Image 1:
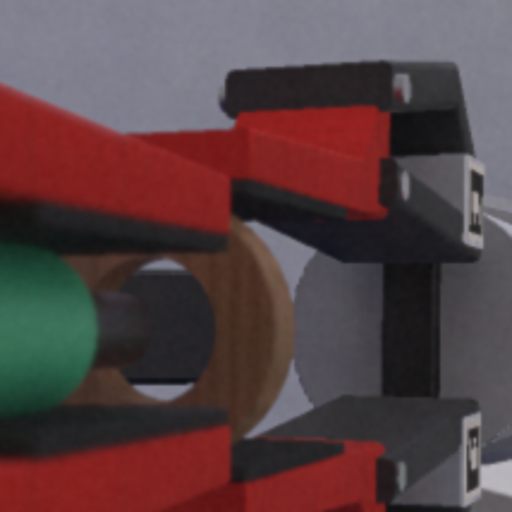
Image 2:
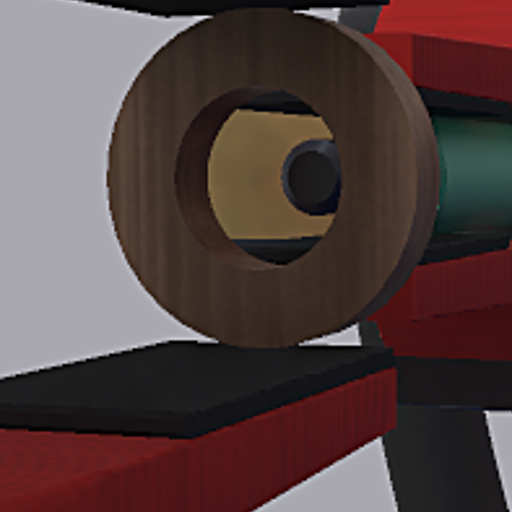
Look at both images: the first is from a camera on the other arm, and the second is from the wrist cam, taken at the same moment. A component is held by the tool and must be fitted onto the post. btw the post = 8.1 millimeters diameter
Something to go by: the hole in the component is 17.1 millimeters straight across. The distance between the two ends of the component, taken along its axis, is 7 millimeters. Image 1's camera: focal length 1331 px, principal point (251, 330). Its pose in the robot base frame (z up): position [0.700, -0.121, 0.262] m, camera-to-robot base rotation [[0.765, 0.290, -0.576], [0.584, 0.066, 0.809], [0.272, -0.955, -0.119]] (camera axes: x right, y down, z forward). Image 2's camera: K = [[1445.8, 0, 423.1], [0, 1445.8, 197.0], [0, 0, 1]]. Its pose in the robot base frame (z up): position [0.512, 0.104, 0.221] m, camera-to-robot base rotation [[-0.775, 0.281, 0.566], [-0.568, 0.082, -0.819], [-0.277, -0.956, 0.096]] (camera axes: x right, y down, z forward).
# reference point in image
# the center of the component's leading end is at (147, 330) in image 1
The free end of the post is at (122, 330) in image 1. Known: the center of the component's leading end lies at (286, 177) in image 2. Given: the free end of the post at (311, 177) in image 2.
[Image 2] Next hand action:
It's lined up and straight, so slide it straight on.
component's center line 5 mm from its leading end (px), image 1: (164, 330)
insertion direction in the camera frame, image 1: [-0.34, 0.00, -0.94]
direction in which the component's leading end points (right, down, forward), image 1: [-0.34, 0.00, -0.94]
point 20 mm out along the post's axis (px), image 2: (225, 178)
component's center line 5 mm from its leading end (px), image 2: (264, 178)
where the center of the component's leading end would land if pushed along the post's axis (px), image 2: (329, 177)
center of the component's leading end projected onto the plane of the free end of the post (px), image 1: (106, 330)
